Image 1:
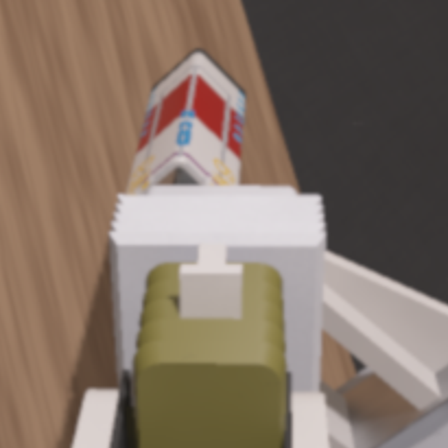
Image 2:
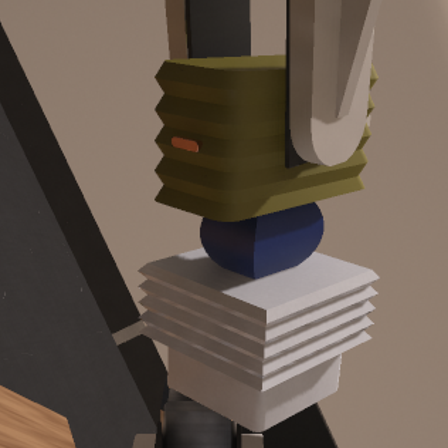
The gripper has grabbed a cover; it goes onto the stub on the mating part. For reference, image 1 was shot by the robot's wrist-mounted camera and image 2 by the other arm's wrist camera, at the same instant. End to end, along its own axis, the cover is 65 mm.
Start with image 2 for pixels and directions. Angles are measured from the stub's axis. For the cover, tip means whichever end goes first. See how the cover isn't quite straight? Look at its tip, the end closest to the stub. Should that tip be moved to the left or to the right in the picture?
Right

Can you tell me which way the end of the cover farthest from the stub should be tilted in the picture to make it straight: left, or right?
Left

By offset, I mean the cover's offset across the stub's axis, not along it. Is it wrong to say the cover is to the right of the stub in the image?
No

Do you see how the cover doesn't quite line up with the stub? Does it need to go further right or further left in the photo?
It needs to go further left.

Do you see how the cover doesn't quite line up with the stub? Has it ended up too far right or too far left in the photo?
It's ended up too far right.

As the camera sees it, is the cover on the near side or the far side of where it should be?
the near side

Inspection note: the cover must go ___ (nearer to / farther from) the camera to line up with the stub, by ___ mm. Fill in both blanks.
Farther from, 2.6 mm
